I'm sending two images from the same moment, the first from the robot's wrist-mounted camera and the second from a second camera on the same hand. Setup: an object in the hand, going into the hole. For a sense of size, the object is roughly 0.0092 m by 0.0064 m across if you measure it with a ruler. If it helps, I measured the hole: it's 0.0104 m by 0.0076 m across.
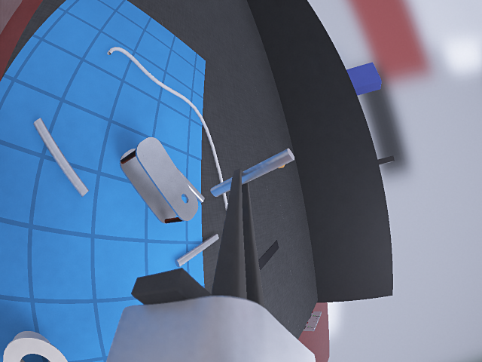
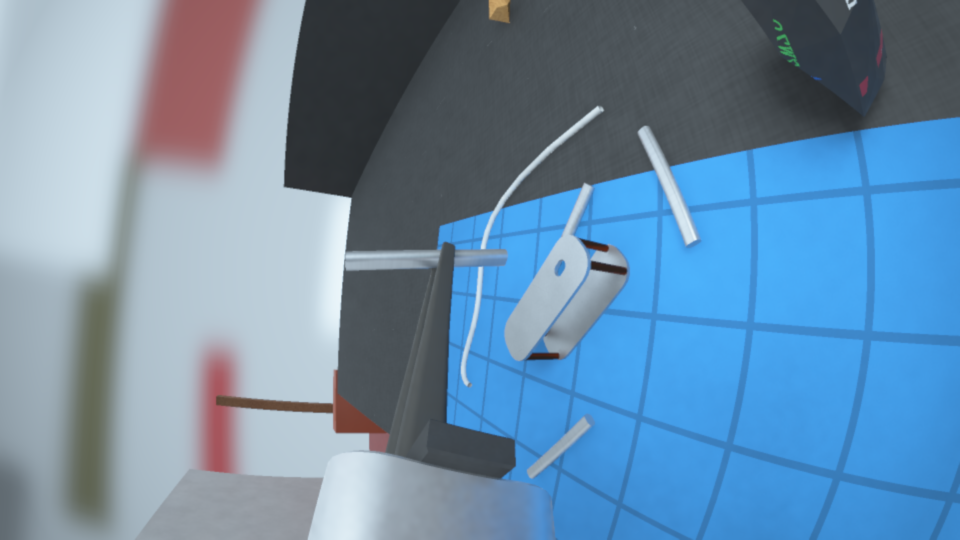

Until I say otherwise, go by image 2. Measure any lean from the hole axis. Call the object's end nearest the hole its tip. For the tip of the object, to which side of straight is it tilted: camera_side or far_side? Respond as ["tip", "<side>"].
["tip", "camera_side"]
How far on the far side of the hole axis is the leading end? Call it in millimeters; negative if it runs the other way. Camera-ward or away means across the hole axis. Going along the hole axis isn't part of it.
-1
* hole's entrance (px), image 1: (185, 198)
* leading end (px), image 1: (214, 192)
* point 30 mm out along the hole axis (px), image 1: (207, 193)
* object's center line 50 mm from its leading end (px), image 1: (259, 170)
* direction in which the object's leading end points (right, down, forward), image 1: [-0.73, 0.36, 0.58]
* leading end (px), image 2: (504, 257)
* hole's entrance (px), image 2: (559, 268)
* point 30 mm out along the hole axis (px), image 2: (515, 261)
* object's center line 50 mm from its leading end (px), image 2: (405, 259)
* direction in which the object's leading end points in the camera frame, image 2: [0.93, -0.03, 0.36]
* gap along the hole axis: 38 mm
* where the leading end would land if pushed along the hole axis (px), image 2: (560, 266)
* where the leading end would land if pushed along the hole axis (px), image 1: (185, 199)
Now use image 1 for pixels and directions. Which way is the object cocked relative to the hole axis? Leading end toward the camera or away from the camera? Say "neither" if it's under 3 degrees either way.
away
